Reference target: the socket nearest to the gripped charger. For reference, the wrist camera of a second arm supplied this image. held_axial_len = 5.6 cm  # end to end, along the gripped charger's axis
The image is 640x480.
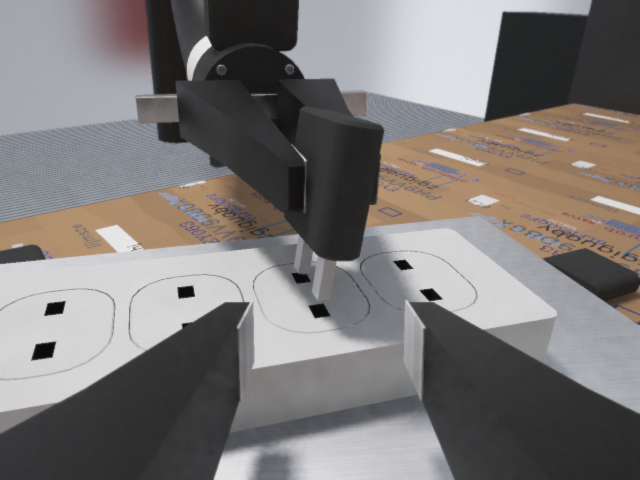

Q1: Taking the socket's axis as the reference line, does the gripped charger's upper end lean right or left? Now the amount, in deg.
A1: right, 7.5°
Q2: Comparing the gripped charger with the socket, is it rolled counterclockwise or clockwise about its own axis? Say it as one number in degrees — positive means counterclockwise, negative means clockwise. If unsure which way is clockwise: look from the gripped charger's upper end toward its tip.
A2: 0.0
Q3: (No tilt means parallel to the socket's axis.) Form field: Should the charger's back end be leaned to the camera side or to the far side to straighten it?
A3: The back end should be leaned 8.9° to the camera side.
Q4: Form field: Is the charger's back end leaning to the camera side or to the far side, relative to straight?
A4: The back end leans 8.9° to the far side.
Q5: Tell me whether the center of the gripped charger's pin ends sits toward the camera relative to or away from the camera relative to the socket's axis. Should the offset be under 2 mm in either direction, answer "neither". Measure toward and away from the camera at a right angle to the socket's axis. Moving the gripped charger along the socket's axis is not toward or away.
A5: neither
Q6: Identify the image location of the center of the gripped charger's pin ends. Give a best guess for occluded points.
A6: [310, 283]
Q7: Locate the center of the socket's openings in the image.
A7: [309, 293]
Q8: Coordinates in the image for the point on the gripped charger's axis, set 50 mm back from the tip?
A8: [335, 134]
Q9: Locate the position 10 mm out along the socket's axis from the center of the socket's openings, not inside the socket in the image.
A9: [310, 267]
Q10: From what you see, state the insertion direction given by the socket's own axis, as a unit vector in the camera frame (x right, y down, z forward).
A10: [-0.03, 0.90, 0.43]
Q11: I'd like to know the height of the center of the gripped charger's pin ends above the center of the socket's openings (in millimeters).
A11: 4 mm
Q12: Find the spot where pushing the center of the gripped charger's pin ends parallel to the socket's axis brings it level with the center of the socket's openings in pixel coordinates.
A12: [309, 293]
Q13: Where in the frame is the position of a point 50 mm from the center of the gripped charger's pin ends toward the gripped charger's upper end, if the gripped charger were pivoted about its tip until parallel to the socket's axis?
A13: [314, 136]
